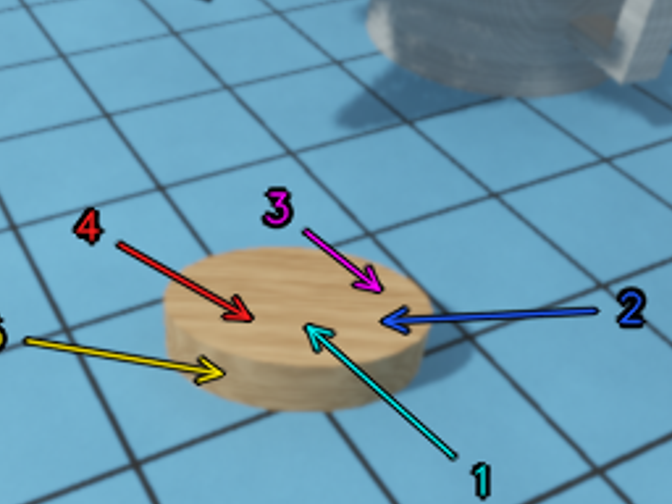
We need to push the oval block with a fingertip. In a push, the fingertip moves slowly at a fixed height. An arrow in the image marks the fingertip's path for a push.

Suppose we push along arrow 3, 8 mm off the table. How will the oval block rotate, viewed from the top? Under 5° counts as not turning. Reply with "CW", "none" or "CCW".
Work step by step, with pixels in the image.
The push goes from (306, 231) to (378, 289).
In the image, it goes mostly right.
The center of mass is at (294, 326).
The push's line passes above the center of mass.
Pushing right, above the center of mass, turns it clockwise.
Answer: CW
